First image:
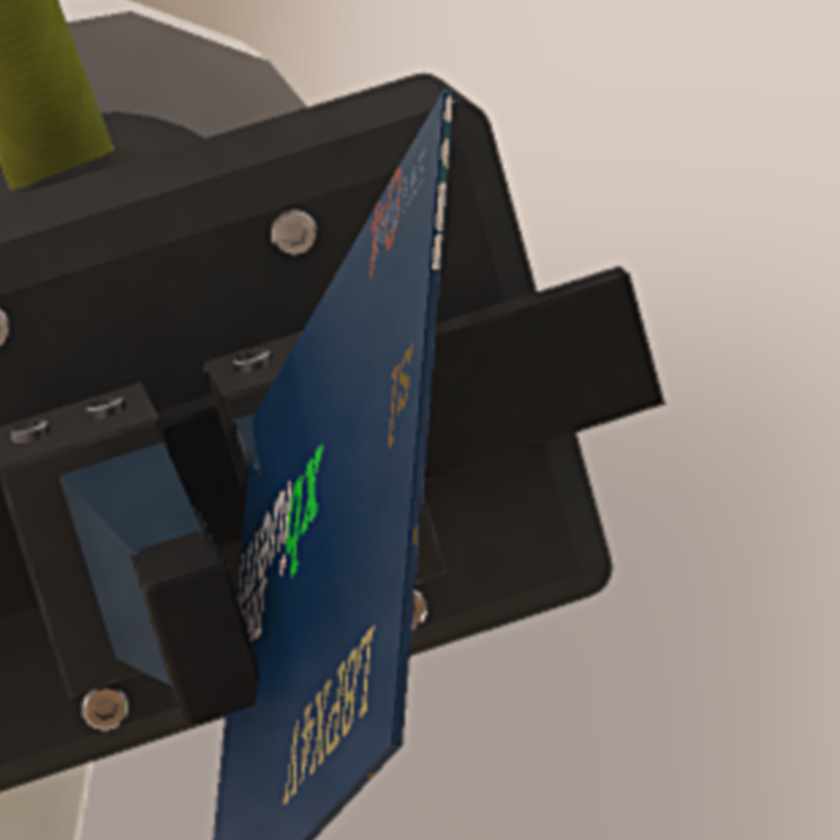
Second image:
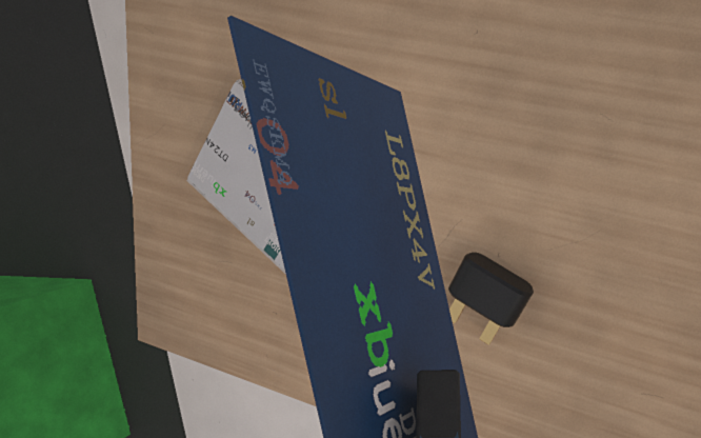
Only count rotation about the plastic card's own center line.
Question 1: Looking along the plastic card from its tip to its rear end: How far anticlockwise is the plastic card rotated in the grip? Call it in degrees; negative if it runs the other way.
-24
